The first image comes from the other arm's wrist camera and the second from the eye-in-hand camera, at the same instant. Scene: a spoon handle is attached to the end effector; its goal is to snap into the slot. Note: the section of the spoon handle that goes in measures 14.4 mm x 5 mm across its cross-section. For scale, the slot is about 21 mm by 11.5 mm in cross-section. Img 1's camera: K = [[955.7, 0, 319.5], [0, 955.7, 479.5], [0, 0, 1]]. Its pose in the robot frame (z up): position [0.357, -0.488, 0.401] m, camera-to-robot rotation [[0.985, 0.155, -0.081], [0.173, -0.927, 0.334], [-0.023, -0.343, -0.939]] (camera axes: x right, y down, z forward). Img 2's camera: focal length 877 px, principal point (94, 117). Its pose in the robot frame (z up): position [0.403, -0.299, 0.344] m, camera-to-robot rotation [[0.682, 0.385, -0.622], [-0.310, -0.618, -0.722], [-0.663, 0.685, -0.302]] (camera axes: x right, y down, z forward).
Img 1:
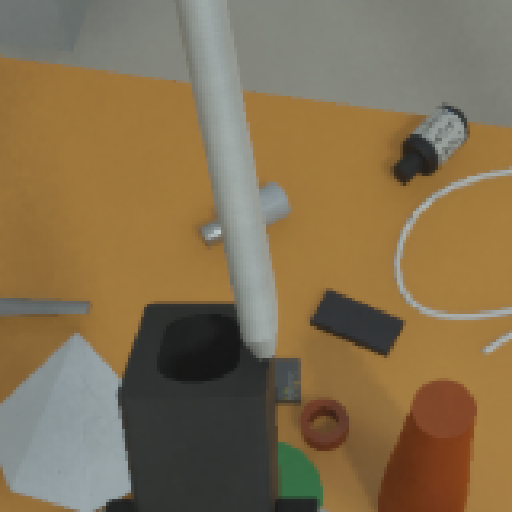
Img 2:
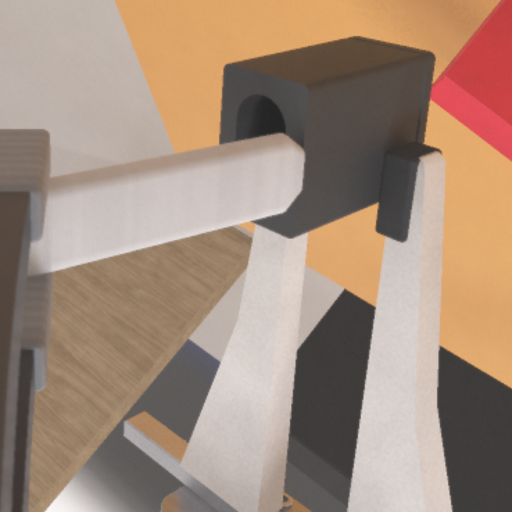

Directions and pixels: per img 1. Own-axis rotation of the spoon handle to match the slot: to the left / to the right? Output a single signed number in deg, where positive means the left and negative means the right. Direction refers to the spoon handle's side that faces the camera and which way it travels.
1
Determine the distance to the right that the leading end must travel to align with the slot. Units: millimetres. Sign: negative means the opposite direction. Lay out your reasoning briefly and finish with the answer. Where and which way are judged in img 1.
Leading end at (265, 345), slot at (200, 345)
Gap along the axis ≈ 0.4 mm
Pushed straight in, it lands at (265, 347)
Its miss has a component of 64.1 px to the right
Scale that way ≈ 7.04 px/mm
Offset = 64.1 / 7.04 = 9.1 mm
=> -9.1
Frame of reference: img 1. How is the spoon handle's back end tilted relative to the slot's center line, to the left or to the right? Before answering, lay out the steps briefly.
Leading end at (265, 345)
30 mm back along its center line: (225, 128)
If it were straight, that would be at (254, 127)
The difference has a component of 29.6 px to the left
At about 8.08 px/mm, that's 29.6 / 8.08 = 3.7 mm
Its back end leans asin(3.7 / 30) = 7° that way, so its leading end points to the right
=> left
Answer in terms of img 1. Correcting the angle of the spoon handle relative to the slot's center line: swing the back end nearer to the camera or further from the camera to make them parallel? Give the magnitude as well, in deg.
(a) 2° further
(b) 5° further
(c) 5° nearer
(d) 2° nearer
d
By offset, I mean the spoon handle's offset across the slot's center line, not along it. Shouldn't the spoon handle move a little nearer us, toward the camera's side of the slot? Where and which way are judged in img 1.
No
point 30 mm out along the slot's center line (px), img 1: (181, 130)
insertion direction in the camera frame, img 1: [0.01, 0.81, 0.58]
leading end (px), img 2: (297, 169)
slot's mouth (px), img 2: (258, 150)
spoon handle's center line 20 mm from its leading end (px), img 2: (207, 189)
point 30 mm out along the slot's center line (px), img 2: (135, 188)
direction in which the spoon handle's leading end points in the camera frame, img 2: [0.85, -0.13, 0.51]
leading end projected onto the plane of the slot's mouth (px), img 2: (298, 169)
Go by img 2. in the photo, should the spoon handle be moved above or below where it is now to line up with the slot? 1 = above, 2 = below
1
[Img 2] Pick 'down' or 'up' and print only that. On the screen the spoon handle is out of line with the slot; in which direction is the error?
down
